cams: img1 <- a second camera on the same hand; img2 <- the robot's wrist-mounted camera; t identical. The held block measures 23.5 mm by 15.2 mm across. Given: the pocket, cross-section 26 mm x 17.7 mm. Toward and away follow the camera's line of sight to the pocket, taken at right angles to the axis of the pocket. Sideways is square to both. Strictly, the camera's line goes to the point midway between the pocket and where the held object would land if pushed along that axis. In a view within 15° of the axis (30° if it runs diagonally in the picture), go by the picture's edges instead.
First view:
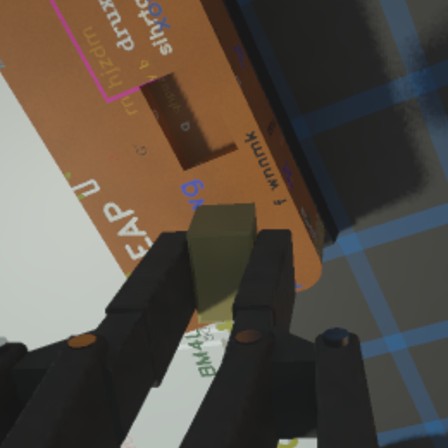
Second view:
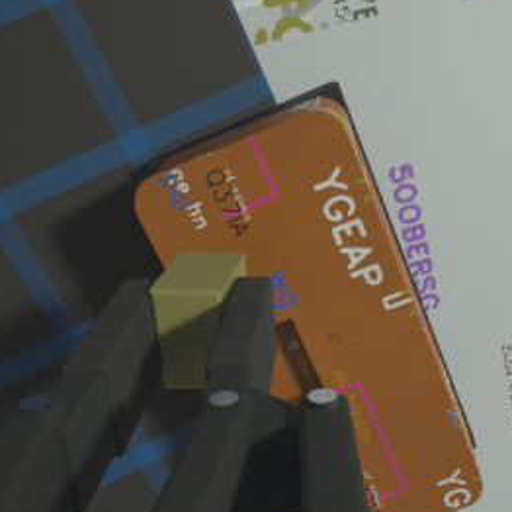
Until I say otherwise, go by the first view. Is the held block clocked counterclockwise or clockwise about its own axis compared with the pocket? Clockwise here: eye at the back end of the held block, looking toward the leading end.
Clockwise

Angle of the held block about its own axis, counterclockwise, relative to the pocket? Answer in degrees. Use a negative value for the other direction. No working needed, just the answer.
-20

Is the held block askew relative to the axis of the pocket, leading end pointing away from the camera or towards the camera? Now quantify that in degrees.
Away, 5°

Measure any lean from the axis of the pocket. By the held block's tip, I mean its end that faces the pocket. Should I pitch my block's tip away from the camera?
No.

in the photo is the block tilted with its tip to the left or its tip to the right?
left

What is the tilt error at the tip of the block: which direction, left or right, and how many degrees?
Left, 3°

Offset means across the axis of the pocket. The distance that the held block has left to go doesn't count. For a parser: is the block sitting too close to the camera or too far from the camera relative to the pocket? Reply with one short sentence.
It is too far from the camera.
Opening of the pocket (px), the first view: (189, 118)
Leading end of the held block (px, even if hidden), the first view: (230, 244)
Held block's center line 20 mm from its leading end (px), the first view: (225, 271)
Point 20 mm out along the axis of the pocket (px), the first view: (173, 135)
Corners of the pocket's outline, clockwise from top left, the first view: (138, 86), (196, 62), (238, 149), (183, 171)
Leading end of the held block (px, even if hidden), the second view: (218, 297)
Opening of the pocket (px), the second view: (281, 368)
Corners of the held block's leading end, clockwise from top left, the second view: (185, 254), (242, 254), (249, 338), (196, 337)
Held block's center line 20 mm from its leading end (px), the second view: (196, 332)
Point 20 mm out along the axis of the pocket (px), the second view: (275, 401)
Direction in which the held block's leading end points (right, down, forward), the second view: [0.06, -0.44, 0.89]
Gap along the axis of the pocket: 22.1 mm
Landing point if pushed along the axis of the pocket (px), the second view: (230, 268)
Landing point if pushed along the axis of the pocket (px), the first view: (241, 217)

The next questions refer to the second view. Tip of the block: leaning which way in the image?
Right
